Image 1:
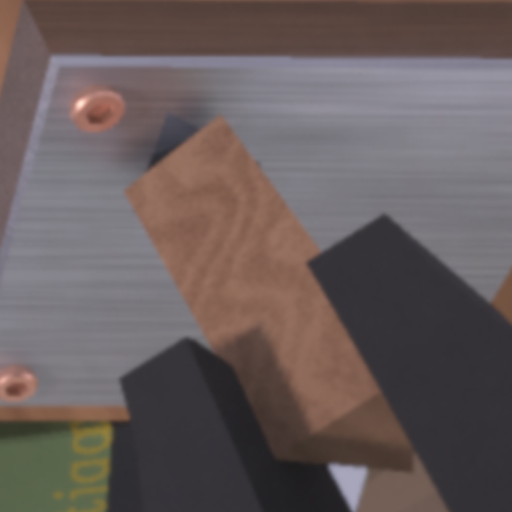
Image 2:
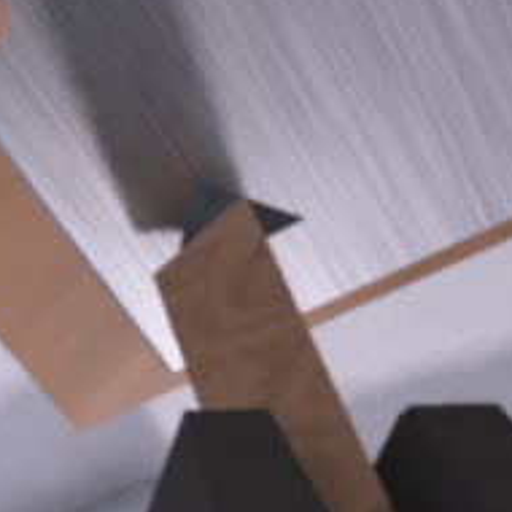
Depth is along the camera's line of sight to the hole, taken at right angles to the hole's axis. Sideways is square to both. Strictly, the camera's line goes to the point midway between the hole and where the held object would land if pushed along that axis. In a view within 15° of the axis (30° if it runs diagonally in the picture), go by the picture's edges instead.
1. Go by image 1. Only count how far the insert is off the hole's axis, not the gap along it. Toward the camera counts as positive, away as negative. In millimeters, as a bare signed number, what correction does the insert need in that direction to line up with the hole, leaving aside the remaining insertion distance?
-1.1

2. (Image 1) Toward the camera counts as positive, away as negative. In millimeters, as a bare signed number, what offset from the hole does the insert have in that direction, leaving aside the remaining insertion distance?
1.1

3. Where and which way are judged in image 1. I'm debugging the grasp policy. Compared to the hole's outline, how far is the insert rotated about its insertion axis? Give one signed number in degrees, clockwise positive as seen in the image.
37.9°

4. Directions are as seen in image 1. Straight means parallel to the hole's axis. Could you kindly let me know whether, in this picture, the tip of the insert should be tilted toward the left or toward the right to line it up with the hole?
The tip should be tilted toward the right.

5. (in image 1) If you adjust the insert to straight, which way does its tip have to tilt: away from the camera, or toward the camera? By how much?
Toward the camera, 2.3 degrees

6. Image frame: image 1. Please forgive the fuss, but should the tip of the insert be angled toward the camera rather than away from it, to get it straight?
Yes
